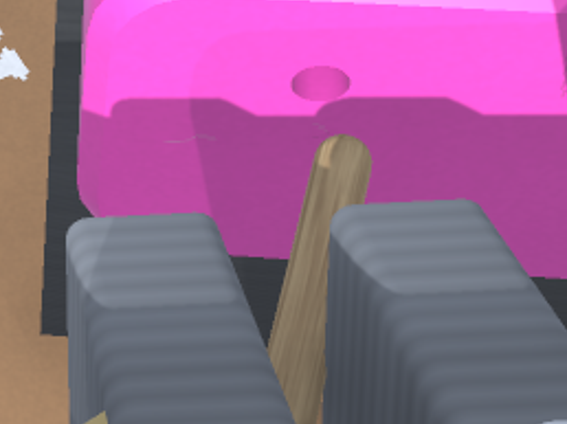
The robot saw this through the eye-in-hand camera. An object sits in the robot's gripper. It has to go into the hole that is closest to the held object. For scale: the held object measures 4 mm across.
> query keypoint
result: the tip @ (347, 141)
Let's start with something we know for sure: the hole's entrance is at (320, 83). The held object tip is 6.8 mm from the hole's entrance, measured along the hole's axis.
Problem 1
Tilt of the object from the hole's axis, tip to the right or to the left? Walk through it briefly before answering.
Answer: Tip at (347, 141)
20 mm back along its center line: (293, 374)
If it were straight, that would be at (370, 388)
The difference has a component of 75.0 px to the left
At about 15.85 px/mm, that's 75.0 / 15.85 = 4.7 mm
Its rear end leans asin(4.7 / 20) = 14° that way, so its tip points to the right
=> Right

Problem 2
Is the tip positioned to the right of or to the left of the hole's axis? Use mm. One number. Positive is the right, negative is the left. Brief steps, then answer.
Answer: Tip at (347, 141), hole at (320, 83)
Gap along the axis ≈ 6.8 mm
Pushed straight in, it lands at (341, 68)
Its miss has a component of 21.9 px to the right
Scale that way ≈ 13.72 px/mm
Offset = 21.9 / 13.72 = 1.6 mm
=> 1.6

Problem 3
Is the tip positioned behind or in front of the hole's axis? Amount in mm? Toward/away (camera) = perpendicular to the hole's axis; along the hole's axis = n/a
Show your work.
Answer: Tip at (347, 141), hole at (320, 83)
Gap along the axis ≈ 6.8 mm
Pushed straight in, it lands at (341, 68)
Its miss has a component of 14.3 px toward the viewer
Scale that way ≈ 8.23 px/mm
Offset = 14.3 / 8.23 = 1.7 mm
=> 1.7 mm in front

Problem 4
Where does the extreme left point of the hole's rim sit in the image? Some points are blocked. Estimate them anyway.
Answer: (291, 85)

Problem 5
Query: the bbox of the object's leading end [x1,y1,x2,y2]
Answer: [334, 133, 360, 149]
